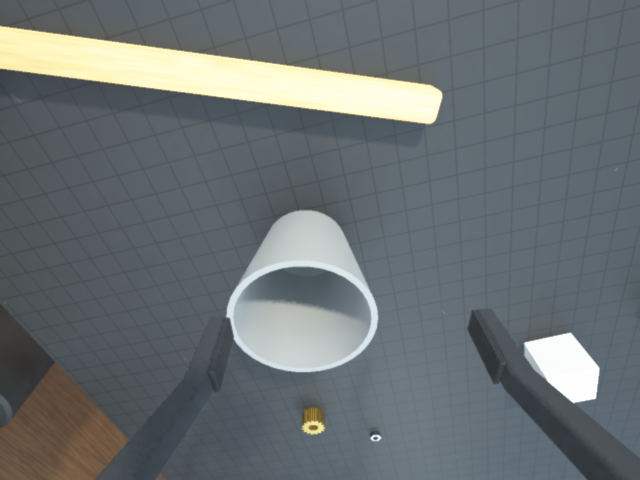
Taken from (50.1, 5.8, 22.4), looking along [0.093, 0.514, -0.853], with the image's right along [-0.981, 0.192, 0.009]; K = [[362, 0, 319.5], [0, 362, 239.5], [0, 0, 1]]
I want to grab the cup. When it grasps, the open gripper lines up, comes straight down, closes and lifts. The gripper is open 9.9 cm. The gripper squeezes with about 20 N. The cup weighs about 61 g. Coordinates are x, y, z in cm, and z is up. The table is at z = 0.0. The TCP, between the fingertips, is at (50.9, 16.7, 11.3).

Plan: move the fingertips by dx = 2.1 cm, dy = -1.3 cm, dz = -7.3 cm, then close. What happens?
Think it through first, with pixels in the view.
Open fingertips: (214, 223) and (385, 217)
Their height above the table: 3.9 cm
Way in: clear.
The fingers overlap it by 3.9 cm from their tips.
They meet a corner or a slope.
That's too steep for friction to hold.
Answer: It slips out as the fingers close.
